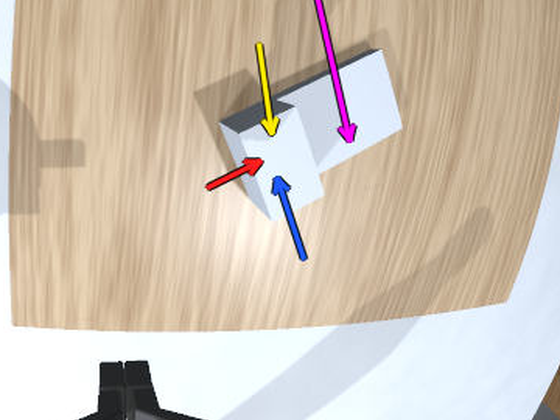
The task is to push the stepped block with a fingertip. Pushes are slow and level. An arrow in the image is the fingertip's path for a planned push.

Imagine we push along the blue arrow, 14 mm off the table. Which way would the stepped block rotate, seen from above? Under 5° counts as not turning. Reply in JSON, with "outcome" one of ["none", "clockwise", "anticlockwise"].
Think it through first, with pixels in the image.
The push goes from (303, 258) to (277, 178).
In the image, it goes mostly up.
The center of mass is at (302, 137).
The push's line passes left of the center of mass.
Pushing up, left of the center of mass, turns it clockwise.
Answer: {"outcome": "clockwise"}
